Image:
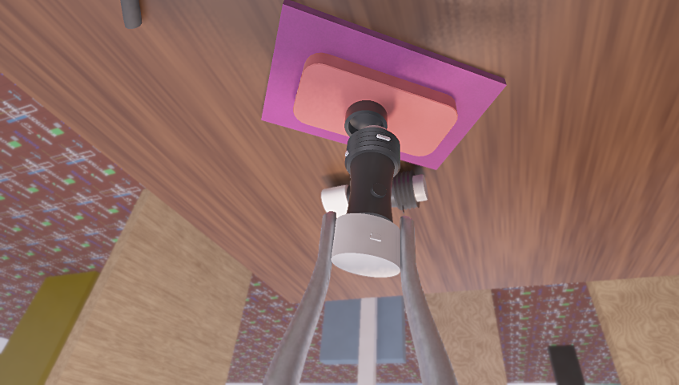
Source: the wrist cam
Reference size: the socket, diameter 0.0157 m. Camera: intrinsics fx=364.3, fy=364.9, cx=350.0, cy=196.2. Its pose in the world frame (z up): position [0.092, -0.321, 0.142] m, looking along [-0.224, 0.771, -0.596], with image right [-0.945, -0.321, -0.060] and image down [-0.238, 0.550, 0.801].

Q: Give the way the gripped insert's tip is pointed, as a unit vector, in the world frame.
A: [-0.02, 0.00, -1.00]

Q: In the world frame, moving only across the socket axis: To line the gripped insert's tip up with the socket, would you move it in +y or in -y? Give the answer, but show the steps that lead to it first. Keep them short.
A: Move right ≈ -3.8 mm, along [-0.94, -0.33, 0.00]
Move away from the camera ≈ 2.3 mm, along [-0.33, 0.94, 0.00]
y: -3.8 × -0.33 + 2.3 × 0.94 = 3.4 mm
Answer: +y

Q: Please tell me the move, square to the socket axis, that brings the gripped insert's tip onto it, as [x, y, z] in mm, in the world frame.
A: [2.8, 3.5, 0.0]

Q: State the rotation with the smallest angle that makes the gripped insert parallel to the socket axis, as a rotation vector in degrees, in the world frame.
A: [0, -1, 0]

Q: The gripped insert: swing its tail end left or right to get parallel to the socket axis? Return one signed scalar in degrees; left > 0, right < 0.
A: -1

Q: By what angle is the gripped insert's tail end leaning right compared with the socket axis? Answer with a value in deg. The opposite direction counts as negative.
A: -1

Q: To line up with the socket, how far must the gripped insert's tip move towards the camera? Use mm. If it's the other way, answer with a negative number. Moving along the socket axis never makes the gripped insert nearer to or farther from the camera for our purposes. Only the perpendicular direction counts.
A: -2.3

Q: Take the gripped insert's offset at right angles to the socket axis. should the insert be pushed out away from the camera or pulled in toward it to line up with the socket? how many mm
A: pushed out away from the camera, 2.3 mm

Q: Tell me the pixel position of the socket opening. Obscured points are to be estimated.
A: (365, 127)

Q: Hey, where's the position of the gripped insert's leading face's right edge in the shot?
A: (390, 138)

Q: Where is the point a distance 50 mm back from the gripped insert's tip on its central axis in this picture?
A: (367, 240)

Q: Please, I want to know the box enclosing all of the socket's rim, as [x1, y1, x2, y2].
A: [348, 113, 383, 139]

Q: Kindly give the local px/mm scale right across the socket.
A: 2.2

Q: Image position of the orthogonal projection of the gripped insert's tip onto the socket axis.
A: (365, 141)

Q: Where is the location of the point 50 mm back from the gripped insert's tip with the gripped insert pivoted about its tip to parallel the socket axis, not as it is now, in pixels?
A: (371, 240)

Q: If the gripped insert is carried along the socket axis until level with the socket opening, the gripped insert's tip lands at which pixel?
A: (374, 123)
